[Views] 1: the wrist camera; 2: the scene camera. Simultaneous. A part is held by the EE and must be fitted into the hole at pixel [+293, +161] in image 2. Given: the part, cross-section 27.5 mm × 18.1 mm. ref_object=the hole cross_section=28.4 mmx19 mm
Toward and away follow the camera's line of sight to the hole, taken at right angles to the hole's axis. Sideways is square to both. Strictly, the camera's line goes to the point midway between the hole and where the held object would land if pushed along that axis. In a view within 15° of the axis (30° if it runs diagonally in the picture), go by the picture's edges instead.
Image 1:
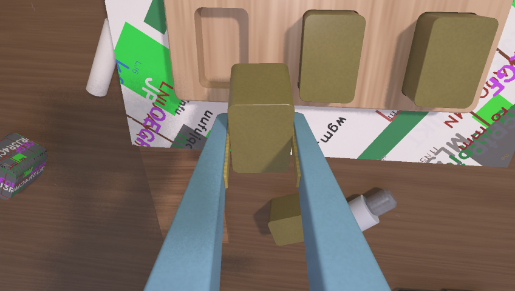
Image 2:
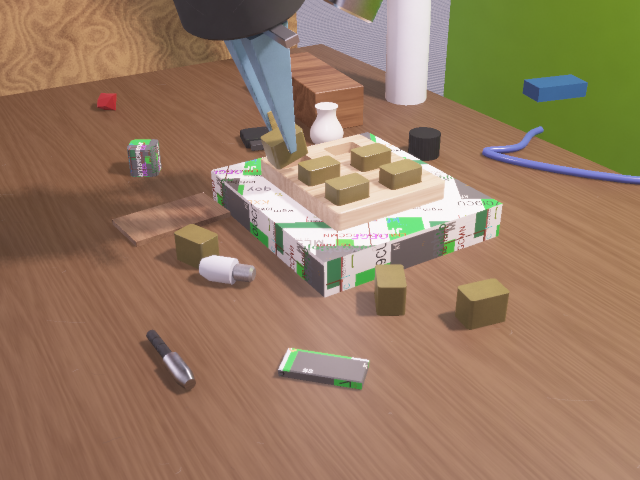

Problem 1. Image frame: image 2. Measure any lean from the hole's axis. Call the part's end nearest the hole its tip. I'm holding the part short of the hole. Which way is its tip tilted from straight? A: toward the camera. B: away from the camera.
B

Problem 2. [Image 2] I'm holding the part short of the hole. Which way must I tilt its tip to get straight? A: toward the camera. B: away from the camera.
A

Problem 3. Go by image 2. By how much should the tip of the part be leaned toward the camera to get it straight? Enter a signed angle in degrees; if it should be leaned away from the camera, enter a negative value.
14°

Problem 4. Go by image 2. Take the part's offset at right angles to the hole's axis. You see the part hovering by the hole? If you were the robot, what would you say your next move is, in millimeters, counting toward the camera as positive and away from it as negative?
-19.5 mm

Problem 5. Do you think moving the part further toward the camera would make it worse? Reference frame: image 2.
Yes

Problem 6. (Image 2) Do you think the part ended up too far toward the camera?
Yes

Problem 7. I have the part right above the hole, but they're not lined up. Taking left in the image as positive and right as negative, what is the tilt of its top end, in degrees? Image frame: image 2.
12°

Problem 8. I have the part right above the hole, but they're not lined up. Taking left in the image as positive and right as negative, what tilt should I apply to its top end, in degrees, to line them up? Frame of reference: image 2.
-12°

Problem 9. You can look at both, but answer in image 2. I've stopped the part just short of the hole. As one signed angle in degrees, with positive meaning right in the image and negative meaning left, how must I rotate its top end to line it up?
12°

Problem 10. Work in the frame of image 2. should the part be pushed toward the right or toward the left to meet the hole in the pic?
toward the right
